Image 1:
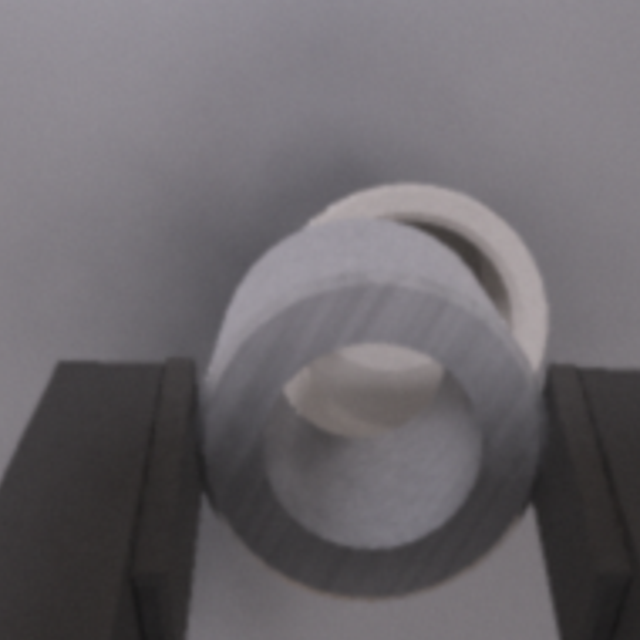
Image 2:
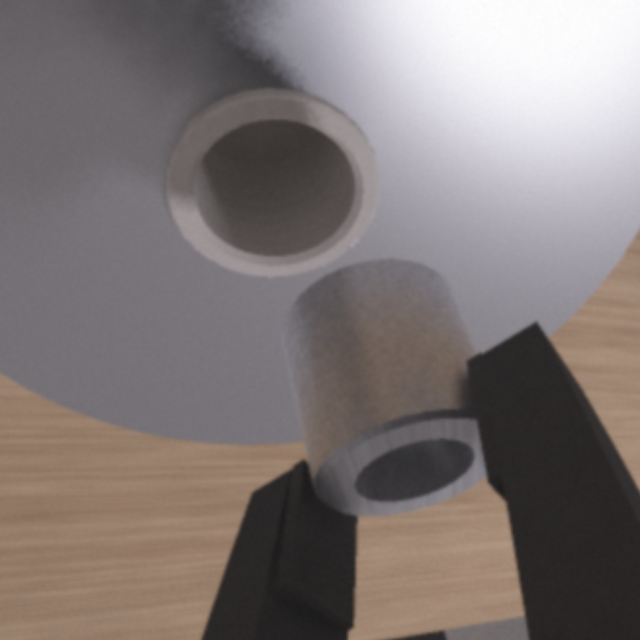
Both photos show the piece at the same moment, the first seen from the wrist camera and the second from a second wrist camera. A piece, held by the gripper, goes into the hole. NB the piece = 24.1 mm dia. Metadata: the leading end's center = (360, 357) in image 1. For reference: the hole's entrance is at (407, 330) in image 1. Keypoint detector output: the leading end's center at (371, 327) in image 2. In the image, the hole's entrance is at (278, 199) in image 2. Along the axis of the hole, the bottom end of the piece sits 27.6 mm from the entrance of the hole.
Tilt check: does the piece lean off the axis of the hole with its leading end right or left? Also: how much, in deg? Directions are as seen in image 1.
0.0 degrees

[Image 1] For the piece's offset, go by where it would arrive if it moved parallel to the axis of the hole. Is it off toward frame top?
Yes

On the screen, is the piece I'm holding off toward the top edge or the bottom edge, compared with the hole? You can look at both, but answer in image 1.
top

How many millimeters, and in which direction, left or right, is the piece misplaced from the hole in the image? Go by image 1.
6 mm, left

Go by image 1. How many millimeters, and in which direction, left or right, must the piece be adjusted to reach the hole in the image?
6 mm, right
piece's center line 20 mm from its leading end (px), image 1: (371, 435)
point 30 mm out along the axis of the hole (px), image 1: (434, 417)
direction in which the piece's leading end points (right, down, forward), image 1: [-0.07, -0.36, 0.93]
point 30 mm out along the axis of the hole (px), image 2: (316, 351)
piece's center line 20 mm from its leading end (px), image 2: (409, 452)
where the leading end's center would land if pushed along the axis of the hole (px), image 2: (330, 192)
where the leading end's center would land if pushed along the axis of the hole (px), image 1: (351, 289)
